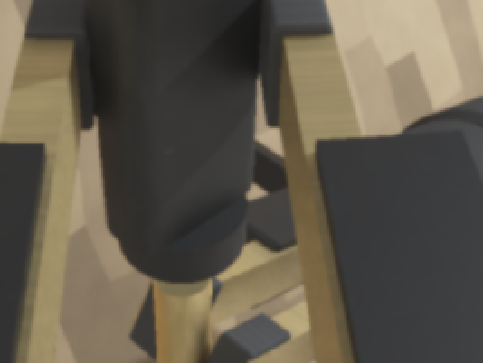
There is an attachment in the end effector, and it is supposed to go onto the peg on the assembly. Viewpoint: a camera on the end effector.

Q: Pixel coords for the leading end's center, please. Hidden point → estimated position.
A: (181,235)
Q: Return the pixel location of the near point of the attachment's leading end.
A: (182,284)
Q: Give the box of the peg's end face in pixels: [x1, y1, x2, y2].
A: [152, 252, 211, 297]
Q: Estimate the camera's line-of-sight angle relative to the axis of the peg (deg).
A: 38 degrees
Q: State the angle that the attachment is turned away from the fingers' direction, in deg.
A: 87 degrees
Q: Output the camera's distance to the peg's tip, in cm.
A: 17.6 cm
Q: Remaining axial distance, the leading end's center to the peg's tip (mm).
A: 11.1 mm
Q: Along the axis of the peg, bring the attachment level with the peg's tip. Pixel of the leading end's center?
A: (182,273)
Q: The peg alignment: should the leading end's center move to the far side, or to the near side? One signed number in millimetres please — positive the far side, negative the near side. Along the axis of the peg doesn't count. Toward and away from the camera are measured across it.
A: -0.3
